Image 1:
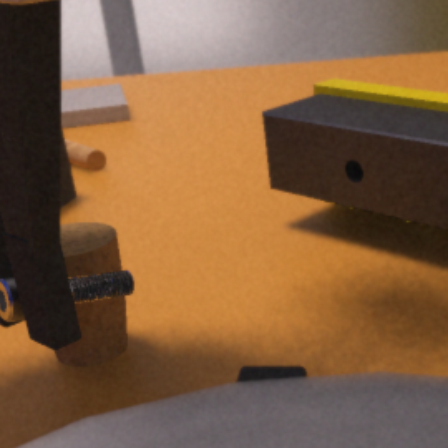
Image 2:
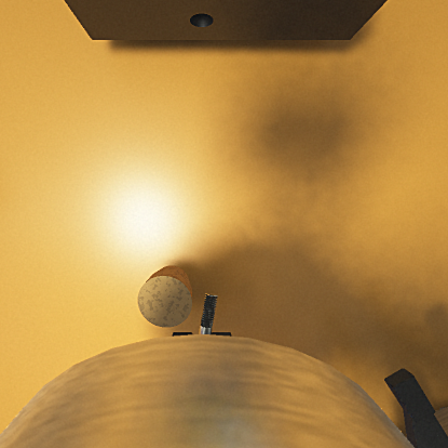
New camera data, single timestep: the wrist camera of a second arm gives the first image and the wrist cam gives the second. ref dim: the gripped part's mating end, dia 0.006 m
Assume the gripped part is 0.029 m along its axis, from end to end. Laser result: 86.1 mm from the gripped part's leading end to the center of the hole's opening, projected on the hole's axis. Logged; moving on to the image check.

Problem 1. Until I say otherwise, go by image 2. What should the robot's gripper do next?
Swing the gripped part's tail end 9° right and 11° farther from the camera, pivoting on its tip. Shift the gripped part 0.4 cm left and 0.2 cm closer to the camera. Then guide it straight in.
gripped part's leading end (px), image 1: x=129, y=282
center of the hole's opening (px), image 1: x=354, y=171
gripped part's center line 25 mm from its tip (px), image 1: x=21, y=298
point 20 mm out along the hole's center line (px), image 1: x=308, y=190
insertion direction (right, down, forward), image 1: [0.62, -0.40, 0.67]
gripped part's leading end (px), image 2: x=211, y=294
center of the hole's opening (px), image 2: x=201, y=20
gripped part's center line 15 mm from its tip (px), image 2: x=206, y=326
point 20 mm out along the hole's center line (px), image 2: x=201, y=104
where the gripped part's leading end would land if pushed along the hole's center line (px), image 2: x=216, y=24
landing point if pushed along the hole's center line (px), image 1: x=366, y=180
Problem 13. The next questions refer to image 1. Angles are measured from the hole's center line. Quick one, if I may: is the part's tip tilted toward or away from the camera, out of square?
Toward
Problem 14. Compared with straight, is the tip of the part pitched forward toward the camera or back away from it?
The tip is pitched forward toward the camera.
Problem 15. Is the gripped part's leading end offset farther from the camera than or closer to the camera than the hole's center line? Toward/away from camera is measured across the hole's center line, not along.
closer
